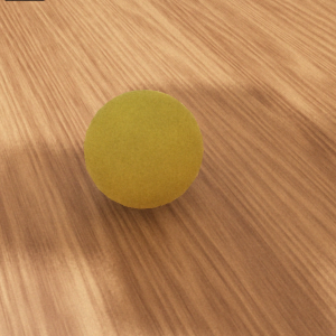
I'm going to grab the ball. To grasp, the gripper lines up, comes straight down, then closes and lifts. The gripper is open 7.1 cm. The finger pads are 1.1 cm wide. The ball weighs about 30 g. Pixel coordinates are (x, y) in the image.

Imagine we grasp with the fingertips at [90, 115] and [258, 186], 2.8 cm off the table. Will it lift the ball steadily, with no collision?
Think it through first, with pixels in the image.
Way in: clear.
The fingers overlap it by 1.8 cm from their tips.
Width at the pads: 4.3 cm
Once gripped, the pads press on it about 10° from head-on.
Weight: about 30 g
Center of mass: [142, 149], 0.1 cm horizontally from the middle of where it's gripped
The pads can hold that.
Answer: Yes.
